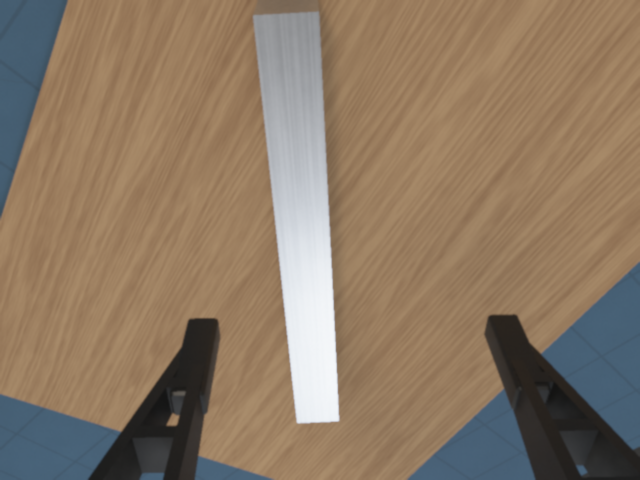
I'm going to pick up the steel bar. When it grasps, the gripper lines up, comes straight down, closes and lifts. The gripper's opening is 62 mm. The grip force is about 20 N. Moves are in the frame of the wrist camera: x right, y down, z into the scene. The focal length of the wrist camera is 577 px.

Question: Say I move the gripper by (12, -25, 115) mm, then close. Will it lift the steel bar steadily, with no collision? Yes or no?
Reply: No

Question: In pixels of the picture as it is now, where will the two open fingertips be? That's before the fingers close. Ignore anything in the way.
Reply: (294, 229) and (437, 228)

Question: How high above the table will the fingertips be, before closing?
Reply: 11 mm

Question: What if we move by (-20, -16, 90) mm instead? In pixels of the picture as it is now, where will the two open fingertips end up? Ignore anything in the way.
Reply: (209, 252) and (368, 250)

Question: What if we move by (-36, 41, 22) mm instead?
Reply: (99, 468) and (328, 465)

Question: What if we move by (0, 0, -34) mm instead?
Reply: (185, 358) and (541, 353)
